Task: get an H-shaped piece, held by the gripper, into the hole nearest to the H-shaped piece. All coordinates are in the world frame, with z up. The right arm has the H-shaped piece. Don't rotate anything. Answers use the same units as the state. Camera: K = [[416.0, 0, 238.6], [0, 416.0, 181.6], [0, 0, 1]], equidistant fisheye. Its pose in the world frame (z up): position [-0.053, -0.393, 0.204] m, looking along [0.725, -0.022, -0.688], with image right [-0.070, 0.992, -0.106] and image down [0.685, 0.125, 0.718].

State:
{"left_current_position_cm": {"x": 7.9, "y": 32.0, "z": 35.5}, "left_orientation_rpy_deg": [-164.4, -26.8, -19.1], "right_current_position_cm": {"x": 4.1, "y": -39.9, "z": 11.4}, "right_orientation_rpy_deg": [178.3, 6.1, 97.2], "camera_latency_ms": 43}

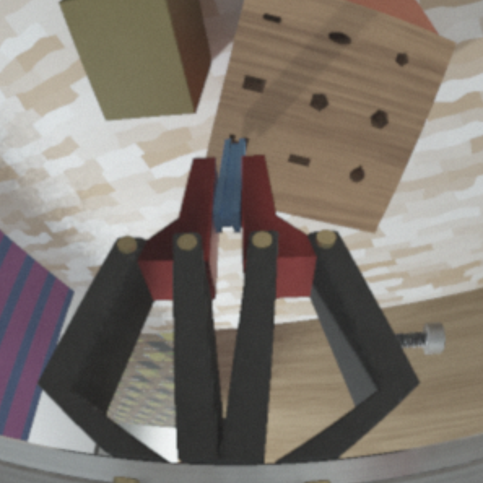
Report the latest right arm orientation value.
[178.3, 6.1, 97.2]

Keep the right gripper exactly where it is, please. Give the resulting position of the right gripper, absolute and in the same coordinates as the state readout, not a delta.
{"x": 4.1, "y": -39.9, "z": 11.4}
